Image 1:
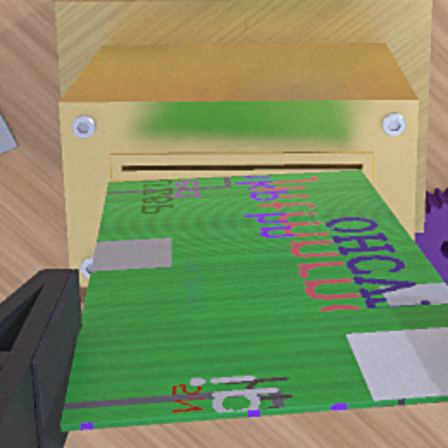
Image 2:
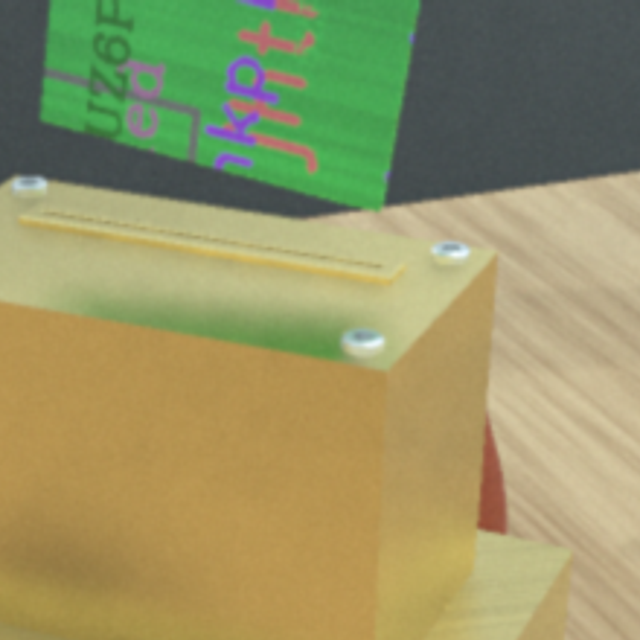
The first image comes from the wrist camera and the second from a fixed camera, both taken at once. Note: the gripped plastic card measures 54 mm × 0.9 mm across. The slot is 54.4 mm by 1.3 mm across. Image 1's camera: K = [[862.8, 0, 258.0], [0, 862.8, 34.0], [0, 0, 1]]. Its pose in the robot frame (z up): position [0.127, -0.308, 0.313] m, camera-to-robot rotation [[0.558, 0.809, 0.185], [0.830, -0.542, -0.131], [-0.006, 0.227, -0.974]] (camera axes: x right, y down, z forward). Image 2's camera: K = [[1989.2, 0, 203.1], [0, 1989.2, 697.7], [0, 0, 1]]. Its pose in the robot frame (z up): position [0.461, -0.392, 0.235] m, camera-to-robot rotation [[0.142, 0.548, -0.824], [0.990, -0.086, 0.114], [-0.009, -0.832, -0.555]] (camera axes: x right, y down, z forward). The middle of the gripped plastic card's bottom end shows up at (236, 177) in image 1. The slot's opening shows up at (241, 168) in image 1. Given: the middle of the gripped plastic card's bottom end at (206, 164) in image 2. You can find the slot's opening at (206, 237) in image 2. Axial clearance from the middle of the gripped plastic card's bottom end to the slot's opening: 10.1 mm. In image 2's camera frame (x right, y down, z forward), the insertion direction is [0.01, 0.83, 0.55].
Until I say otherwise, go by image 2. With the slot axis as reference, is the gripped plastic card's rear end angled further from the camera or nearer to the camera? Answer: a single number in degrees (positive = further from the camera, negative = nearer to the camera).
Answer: 1
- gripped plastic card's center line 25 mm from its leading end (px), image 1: (247, 219)
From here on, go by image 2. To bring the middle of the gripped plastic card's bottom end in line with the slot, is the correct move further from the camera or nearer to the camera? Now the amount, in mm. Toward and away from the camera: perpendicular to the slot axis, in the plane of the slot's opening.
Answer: 2.0 mm nearer
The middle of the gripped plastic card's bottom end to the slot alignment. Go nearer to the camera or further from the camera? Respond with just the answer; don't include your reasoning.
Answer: nearer
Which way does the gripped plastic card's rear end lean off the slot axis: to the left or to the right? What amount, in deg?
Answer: 8 deg right
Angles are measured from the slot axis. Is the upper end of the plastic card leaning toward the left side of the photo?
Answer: No
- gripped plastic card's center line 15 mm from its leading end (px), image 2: (220, 59)
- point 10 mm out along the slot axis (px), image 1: (240, 185)
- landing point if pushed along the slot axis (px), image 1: (238, 160)
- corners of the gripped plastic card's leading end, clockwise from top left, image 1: (115, 181), (354, 169), (354, 173), (115, 185)
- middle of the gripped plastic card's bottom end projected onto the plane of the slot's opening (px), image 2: (207, 232)
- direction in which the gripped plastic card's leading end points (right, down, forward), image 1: [-0.11, -0.15, 0.98]
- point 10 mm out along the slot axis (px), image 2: (206, 170)
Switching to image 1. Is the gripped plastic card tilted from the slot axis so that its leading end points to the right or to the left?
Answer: left
